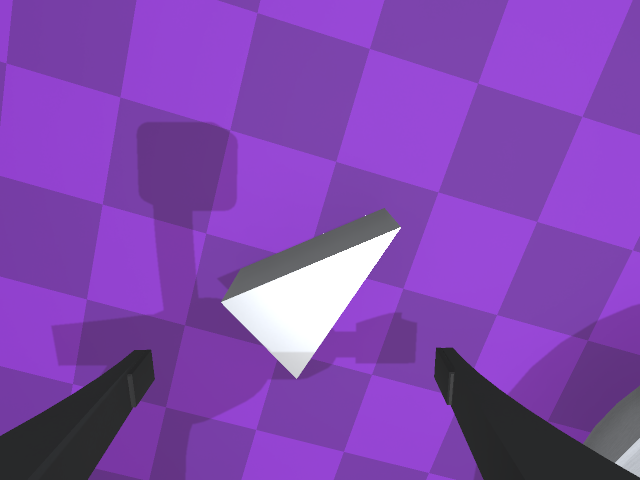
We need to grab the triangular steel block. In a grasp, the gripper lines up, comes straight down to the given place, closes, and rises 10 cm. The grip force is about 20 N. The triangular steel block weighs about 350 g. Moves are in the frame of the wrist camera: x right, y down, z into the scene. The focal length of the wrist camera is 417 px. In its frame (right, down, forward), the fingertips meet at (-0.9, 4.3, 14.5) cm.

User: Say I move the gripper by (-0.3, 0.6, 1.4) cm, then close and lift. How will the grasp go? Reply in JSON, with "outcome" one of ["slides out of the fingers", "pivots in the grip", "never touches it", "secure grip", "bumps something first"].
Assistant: {"outcome": "slides out of the fingers"}
